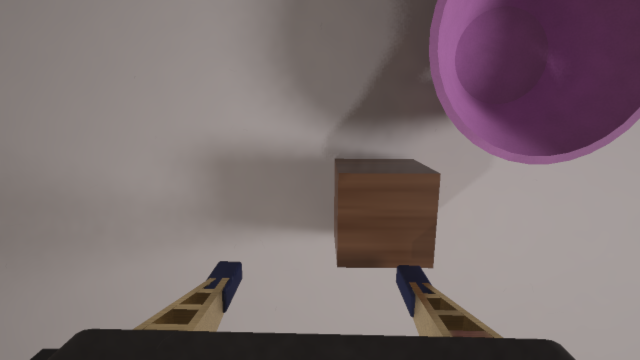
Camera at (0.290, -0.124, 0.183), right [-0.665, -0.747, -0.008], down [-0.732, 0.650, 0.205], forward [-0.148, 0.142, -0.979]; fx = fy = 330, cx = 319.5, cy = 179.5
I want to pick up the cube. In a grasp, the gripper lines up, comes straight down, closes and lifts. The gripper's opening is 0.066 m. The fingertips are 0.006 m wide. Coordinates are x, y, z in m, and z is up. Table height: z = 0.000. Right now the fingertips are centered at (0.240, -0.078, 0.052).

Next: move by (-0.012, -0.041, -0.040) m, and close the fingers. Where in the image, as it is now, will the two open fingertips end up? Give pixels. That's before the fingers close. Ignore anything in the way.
(330, 204) and (453, 206)

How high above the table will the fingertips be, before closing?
0.012 m

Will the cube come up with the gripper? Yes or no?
Yes
